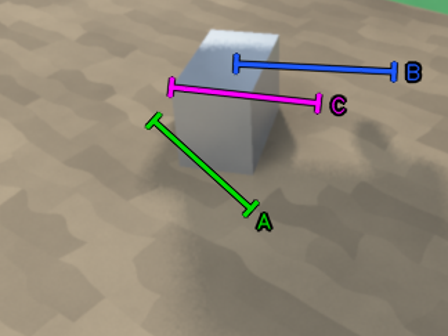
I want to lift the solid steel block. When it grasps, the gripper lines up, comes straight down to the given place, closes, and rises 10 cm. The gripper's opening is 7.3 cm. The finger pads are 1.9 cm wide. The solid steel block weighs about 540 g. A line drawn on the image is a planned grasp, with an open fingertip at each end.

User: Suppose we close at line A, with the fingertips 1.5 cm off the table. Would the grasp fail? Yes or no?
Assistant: Yes
